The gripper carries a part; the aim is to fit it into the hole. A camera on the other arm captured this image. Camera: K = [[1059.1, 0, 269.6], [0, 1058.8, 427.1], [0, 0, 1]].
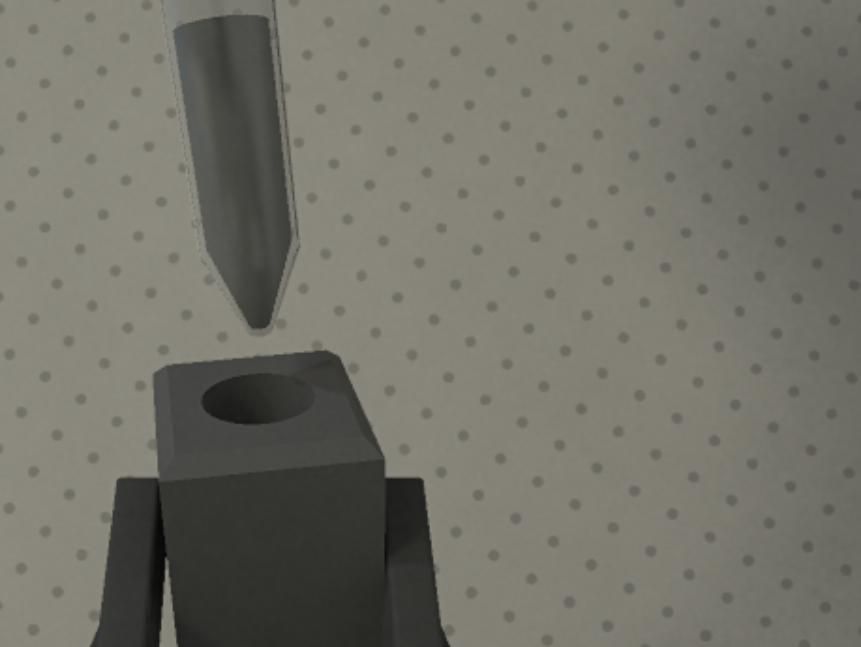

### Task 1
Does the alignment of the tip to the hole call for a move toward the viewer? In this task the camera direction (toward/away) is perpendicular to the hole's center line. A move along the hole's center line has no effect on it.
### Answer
yes
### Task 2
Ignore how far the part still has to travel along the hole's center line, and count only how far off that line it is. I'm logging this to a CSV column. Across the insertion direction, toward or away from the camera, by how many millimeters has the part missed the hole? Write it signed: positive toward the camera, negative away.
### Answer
-4.9
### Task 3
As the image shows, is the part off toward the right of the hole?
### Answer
Yes
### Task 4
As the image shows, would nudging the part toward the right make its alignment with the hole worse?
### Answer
Yes
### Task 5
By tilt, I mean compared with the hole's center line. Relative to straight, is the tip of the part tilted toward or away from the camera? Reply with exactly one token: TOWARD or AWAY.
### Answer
AWAY
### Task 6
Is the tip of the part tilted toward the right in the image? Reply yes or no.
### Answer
yes
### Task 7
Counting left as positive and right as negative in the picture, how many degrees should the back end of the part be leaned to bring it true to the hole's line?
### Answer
-4°
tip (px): [260, 331]
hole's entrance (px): [258, 397]
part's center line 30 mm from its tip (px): [224, 54]
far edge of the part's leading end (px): [260, 325]
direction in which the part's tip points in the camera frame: [0.11, 0.84, 0.52]
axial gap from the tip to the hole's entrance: 5.8 mm
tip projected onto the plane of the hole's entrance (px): [263, 378]
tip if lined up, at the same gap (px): [255, 349]
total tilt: 5°
